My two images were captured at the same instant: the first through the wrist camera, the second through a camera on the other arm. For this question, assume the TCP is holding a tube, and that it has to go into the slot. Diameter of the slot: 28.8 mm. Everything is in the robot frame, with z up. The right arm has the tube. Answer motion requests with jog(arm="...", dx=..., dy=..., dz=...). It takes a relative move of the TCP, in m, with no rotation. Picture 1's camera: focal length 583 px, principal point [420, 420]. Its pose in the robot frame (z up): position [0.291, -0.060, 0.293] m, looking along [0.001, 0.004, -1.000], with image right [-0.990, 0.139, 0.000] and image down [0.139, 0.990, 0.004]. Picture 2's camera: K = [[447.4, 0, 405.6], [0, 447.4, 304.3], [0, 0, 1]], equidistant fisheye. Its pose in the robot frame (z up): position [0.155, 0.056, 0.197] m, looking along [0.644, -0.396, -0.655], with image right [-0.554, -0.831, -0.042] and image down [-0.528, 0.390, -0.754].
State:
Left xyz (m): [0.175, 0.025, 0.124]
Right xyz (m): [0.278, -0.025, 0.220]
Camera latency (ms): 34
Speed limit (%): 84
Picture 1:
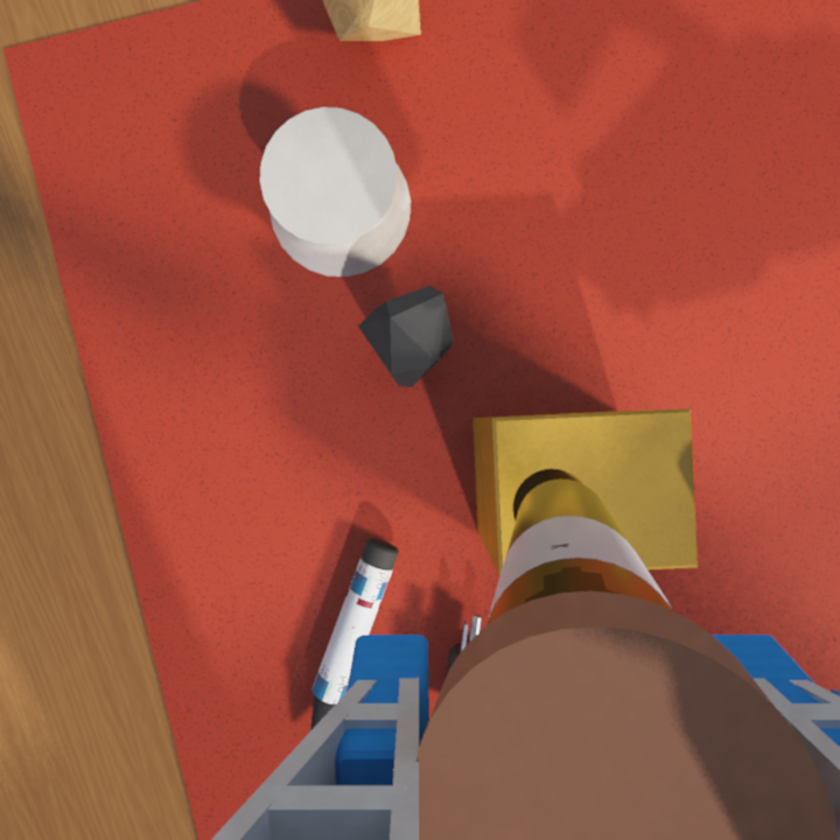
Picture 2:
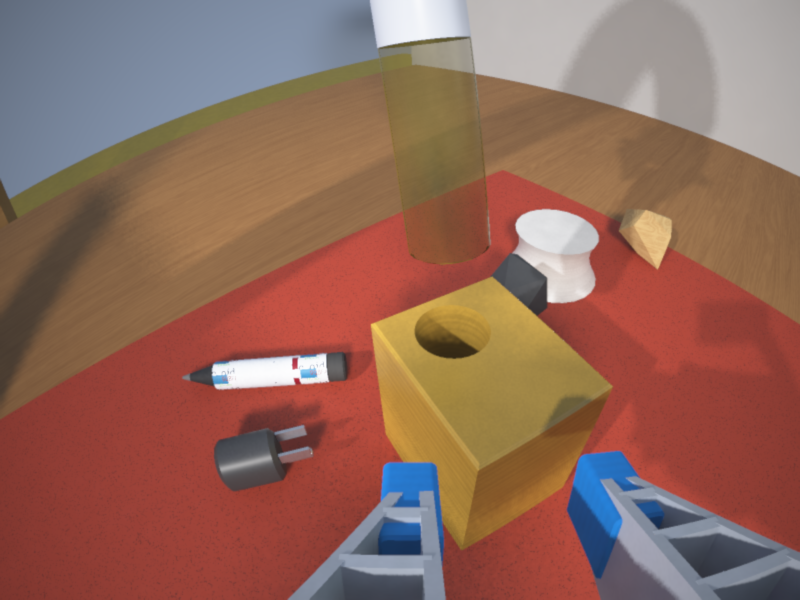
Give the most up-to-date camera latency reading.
34 ms

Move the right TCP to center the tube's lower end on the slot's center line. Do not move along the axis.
jog(arm="right", dx=-0.004, dy=0.001, dz=0.000)
